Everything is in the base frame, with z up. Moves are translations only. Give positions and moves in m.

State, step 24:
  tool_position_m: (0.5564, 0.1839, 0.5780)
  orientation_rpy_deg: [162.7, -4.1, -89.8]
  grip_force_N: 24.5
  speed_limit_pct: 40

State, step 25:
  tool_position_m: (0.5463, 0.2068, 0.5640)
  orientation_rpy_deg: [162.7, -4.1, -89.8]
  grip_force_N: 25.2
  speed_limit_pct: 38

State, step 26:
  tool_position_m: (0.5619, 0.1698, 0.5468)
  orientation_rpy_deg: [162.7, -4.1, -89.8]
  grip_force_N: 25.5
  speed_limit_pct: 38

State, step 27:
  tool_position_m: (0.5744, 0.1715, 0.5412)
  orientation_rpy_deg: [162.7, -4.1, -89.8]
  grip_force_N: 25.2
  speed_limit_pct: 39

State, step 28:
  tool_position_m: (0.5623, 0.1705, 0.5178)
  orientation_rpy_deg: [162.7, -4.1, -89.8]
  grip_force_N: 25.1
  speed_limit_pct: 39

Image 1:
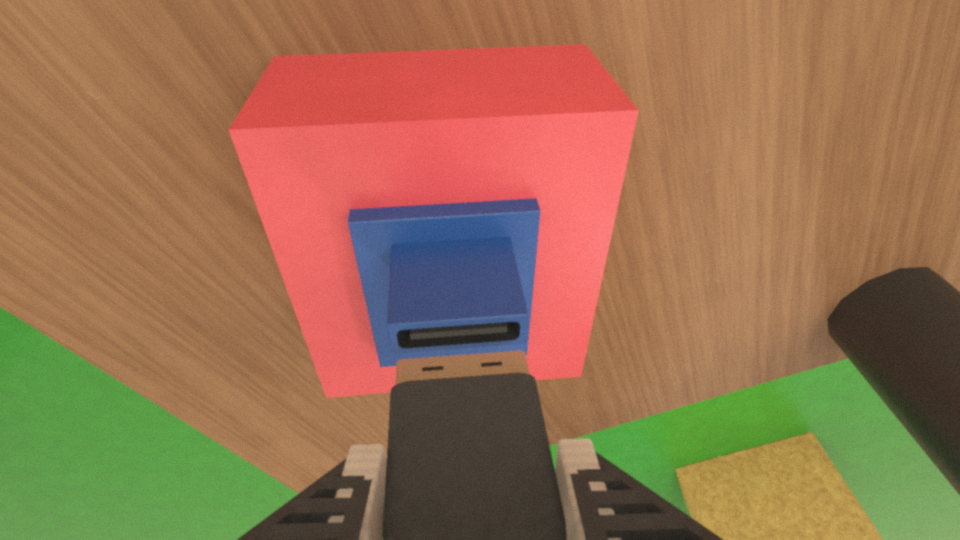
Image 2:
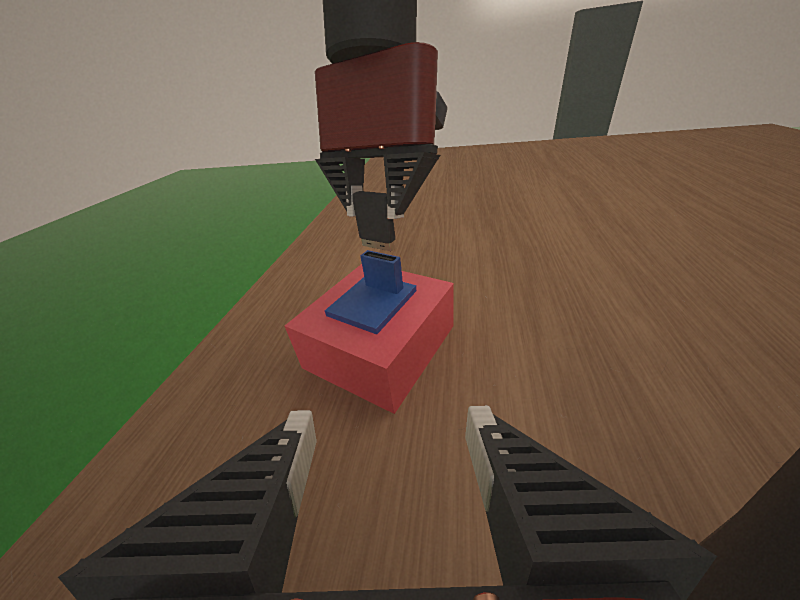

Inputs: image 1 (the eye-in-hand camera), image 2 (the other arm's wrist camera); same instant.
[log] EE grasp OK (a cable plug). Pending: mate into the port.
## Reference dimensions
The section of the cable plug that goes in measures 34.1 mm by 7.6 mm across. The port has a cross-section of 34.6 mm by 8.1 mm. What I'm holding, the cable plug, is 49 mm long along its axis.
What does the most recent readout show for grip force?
25.1 N

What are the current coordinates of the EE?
(0.5623, 0.1705, 0.5178)
